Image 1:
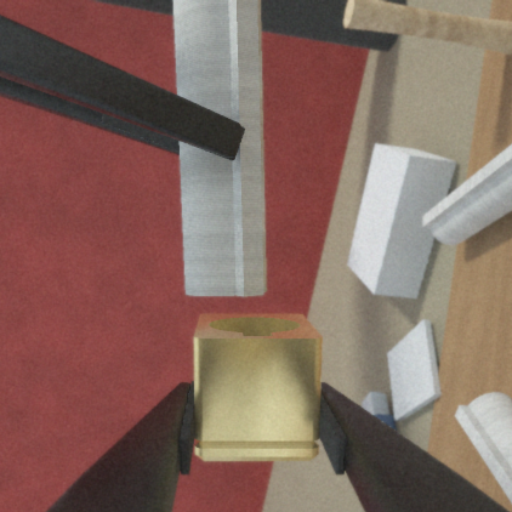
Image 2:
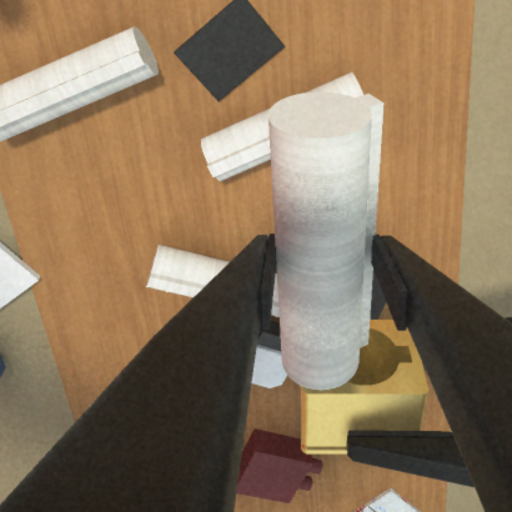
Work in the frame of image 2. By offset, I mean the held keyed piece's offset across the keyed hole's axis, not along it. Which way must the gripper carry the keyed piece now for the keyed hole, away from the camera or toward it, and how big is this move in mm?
Away from the camera, 9 mm.
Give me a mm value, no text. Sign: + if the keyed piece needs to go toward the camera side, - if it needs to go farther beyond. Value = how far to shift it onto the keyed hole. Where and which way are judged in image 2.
-9
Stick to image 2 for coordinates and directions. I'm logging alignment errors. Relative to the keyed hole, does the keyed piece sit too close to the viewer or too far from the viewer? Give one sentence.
It sits too close to the viewer.
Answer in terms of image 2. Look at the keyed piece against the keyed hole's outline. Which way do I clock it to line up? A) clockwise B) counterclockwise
A
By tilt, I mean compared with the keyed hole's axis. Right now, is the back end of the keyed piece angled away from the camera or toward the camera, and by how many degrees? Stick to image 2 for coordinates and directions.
Toward the camera, 2 degrees
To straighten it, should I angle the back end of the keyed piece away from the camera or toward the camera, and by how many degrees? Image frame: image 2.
Away from the camera, 2 degrees
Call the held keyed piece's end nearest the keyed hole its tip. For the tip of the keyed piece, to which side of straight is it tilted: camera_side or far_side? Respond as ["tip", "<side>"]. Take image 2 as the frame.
["tip", "far_side"]
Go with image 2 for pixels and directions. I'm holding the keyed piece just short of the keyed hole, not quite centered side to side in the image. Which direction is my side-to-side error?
Leftward.
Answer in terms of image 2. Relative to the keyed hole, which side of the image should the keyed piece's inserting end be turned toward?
Left
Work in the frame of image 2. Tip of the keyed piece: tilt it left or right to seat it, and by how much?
Left by 2°
